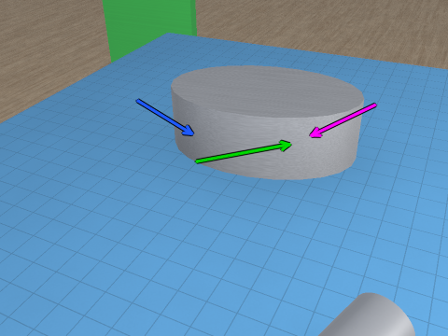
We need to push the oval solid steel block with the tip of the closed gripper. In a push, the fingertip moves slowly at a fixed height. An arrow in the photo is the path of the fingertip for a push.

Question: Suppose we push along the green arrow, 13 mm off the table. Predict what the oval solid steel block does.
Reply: It slides, and turns counterclockwise by about 30° (seen from above).
